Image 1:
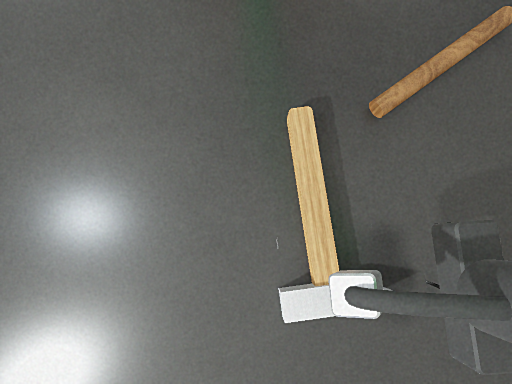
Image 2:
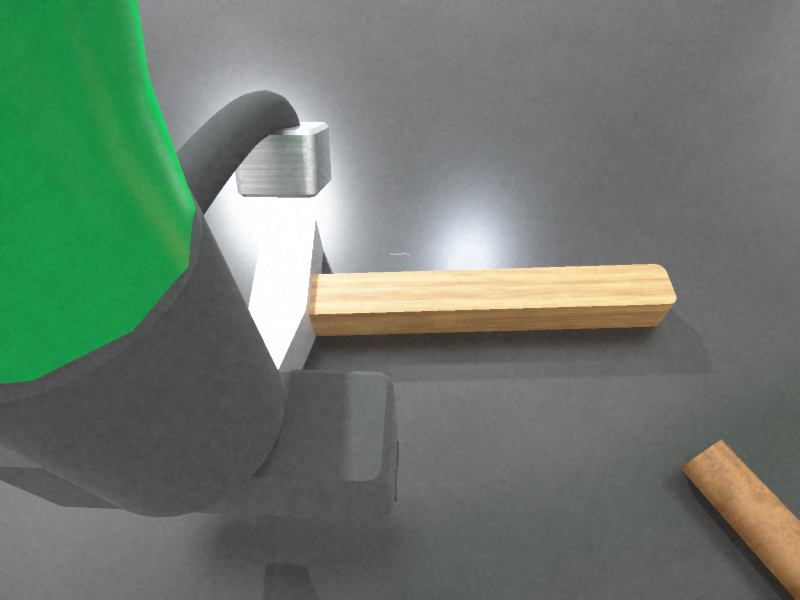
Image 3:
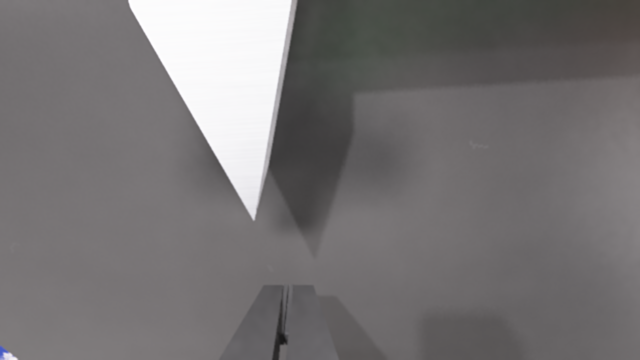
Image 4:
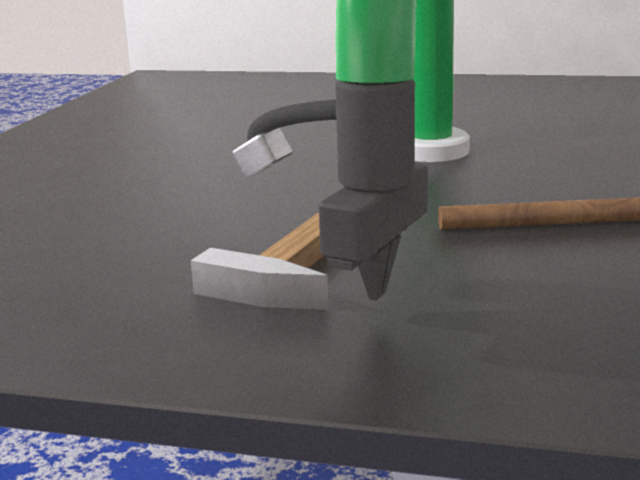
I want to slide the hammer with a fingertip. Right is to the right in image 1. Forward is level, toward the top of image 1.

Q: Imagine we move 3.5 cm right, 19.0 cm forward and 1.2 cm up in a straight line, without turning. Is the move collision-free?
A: Yes
